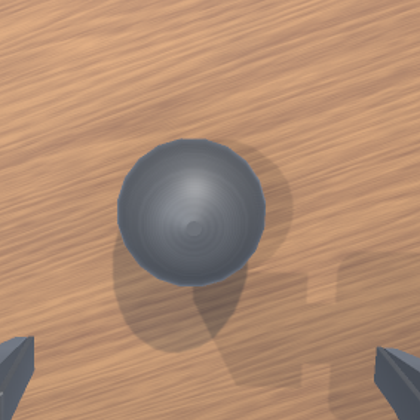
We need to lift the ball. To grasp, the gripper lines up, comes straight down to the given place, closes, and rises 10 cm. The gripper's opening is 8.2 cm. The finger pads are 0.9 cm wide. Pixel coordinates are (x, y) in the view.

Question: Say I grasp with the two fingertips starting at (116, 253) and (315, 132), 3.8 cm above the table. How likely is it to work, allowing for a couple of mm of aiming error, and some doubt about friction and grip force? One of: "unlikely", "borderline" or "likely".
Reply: borderline
